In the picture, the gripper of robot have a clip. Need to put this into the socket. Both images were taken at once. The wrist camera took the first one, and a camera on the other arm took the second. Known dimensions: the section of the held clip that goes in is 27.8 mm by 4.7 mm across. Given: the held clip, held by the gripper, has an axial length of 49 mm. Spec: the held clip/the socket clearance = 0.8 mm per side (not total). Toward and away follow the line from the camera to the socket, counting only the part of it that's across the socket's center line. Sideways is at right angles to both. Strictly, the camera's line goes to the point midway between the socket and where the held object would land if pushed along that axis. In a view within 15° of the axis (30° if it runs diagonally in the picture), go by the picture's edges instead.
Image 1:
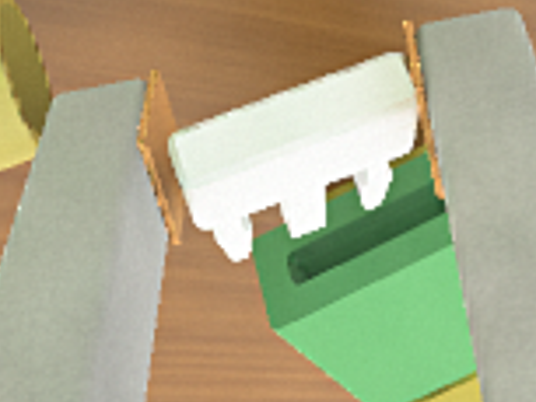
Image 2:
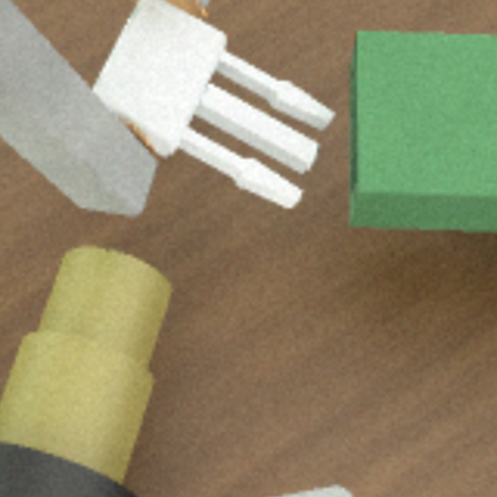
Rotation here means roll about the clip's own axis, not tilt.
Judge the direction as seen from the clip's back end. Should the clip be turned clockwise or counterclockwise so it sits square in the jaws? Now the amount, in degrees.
Clockwise, 13°
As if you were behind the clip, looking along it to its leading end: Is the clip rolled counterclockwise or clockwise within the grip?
Counterclockwise
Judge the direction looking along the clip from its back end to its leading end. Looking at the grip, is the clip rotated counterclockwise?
Yes
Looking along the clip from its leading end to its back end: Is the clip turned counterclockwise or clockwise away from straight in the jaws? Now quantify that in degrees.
Clockwise, 13°
